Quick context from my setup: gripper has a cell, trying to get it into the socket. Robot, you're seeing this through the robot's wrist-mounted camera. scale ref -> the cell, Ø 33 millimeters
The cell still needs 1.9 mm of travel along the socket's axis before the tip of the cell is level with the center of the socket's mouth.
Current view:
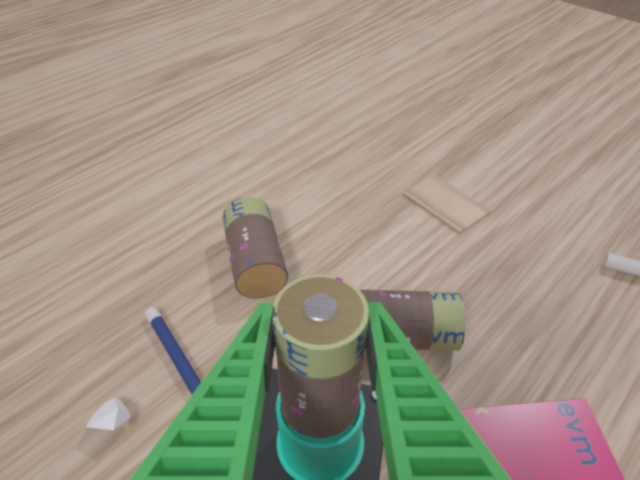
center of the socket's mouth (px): (320, 404)
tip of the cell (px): (319, 401)
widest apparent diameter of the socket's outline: 81 px
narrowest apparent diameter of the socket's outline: 75 px
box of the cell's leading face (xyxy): [281, 367, 358, 438]
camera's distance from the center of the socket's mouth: 22.9 cm
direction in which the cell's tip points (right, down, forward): [0.00, 0.73, 0.68]
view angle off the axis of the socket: 27 degrees
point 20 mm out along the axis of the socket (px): (320, 380)
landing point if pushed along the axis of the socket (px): (319, 403)
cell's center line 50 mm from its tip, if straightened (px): (319, 333)
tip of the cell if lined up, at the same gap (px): (320, 402)

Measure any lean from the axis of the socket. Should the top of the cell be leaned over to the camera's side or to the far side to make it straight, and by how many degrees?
To the camera's side, 3 degrees.

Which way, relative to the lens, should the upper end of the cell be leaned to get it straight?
Toward the lens
